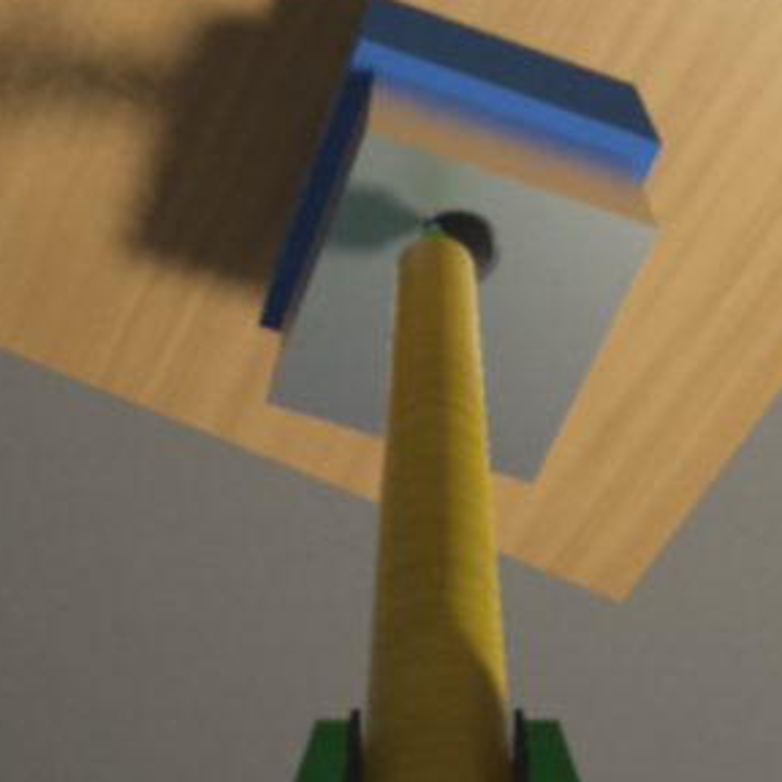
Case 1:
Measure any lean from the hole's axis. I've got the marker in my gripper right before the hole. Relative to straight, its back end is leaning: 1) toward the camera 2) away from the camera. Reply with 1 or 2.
1

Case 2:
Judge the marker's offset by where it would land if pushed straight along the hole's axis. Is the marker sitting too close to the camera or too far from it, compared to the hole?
Too close

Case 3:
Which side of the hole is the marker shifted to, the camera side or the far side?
The camera side, 5.1 mm.

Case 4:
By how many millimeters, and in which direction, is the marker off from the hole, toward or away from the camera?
5.1 mm toward the camera

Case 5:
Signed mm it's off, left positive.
3.9 mm

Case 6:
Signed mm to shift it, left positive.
-3.9 mm

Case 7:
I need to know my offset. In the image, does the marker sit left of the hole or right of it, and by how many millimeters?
Left of it, 3.9 mm
